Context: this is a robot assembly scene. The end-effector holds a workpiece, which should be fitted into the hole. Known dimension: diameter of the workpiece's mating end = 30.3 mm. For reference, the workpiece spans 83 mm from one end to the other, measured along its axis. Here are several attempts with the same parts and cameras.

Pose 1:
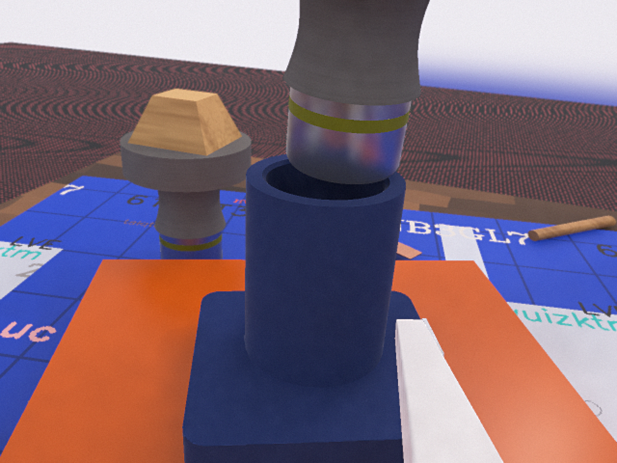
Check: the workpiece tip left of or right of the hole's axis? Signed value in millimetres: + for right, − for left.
4

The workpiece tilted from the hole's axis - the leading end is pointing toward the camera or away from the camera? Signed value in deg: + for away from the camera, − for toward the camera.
6
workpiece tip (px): (342, 160)
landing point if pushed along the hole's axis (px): (341, 170)
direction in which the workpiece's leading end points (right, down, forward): [-0.09, 0.85, 0.52]
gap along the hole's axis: 3 mm

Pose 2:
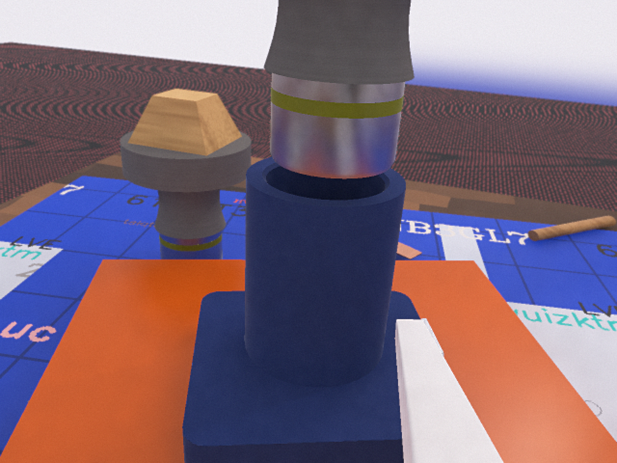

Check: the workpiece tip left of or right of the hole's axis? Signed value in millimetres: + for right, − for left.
1

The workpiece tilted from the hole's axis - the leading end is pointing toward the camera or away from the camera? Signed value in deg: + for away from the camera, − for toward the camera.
0
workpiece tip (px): (331, 158)
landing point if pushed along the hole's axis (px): (329, 185)
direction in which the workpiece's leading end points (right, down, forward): [-0.06, 0.90, 0.42]
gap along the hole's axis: 7 mm

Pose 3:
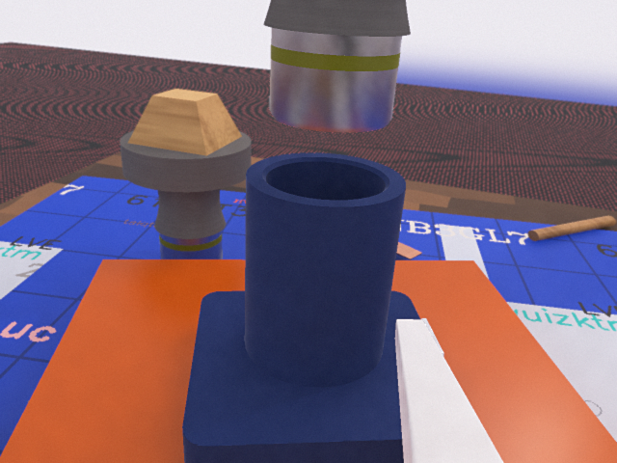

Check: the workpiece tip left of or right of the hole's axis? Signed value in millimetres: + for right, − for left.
0

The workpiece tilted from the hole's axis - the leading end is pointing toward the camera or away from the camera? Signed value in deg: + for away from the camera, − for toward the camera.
0
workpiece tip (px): (330, 117)
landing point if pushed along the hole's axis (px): (326, 176)
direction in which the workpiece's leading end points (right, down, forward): [-0.06, 0.90, 0.42]
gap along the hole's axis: 15 mm

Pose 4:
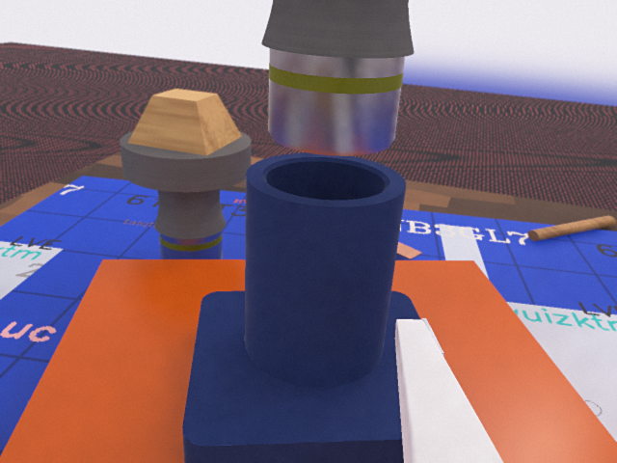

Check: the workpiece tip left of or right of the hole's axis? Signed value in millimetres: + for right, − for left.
1

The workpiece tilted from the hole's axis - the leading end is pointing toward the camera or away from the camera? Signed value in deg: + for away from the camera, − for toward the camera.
1
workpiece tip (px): (331, 137)
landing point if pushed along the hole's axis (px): (327, 184)
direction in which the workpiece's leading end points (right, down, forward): [-0.05, 0.90, 0.43]
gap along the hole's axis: 12 mm

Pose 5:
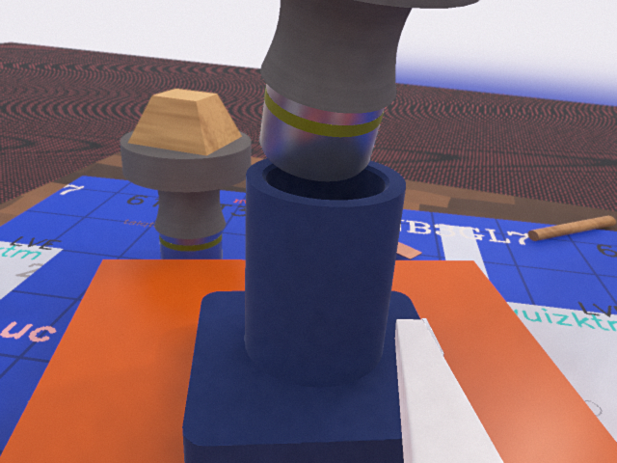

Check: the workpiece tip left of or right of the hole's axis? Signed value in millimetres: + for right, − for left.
-3

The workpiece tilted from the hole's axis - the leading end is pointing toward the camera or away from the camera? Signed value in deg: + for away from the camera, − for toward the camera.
15
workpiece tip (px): (314, 150)
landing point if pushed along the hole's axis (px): (313, 165)
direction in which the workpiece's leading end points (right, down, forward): [-0.16, 0.75, 0.64]
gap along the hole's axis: 4 mm

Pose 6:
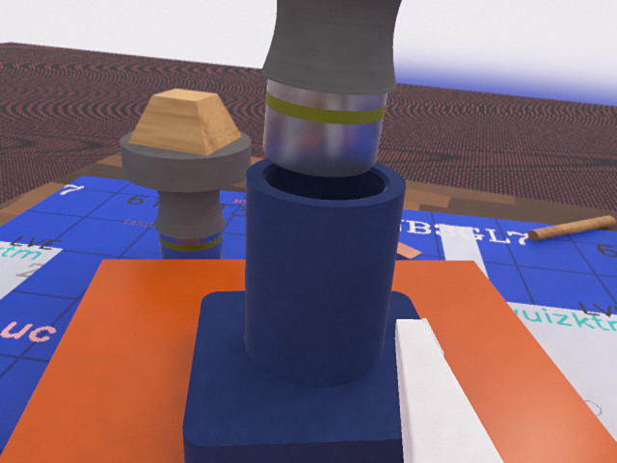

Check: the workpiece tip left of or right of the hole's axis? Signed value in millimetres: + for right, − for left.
-2

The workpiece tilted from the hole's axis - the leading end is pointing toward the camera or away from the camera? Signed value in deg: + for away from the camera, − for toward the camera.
2
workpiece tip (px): (319, 157)
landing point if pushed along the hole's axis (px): (318, 168)
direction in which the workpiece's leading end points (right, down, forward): [-0.10, 0.89, 0.45]
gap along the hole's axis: 3 mm

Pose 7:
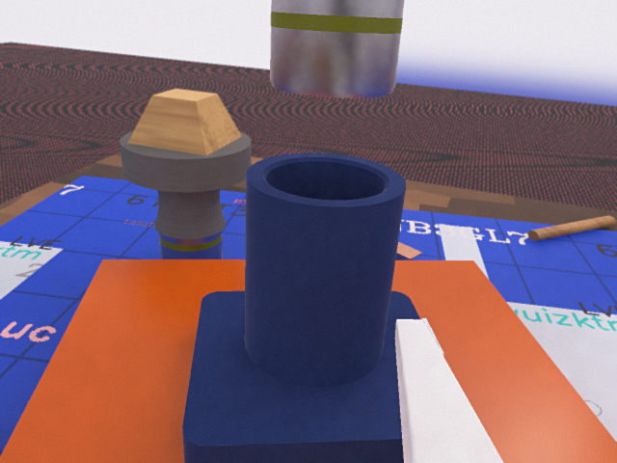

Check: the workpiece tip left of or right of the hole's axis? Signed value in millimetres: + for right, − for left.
0

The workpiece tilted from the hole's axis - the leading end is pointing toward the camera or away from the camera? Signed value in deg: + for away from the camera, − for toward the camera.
-2
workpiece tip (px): (332, 88)
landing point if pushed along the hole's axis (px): (325, 175)
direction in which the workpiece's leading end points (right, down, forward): [-0.05, 0.92, 0.39]
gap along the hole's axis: 22 mm

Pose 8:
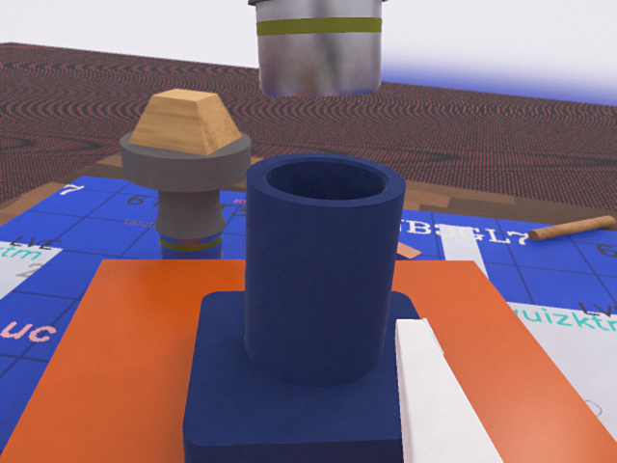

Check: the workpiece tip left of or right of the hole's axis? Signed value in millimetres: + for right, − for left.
-3

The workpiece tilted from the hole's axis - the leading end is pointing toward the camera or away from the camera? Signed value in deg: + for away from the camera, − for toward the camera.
-6
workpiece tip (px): (320, 91)
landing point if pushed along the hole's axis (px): (315, 169)
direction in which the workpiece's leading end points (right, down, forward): [0.03, 0.95, 0.33]
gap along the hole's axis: 21 mm
